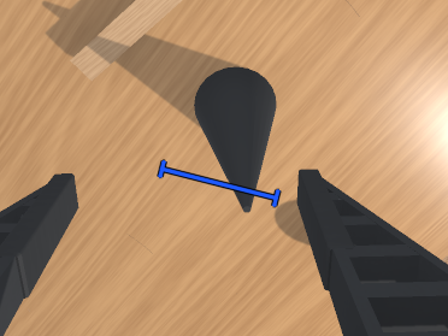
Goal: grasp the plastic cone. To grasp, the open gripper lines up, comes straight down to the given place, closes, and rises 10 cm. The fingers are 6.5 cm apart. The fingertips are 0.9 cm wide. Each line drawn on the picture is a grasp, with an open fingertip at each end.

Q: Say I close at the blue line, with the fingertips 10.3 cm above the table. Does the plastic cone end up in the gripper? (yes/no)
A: yes
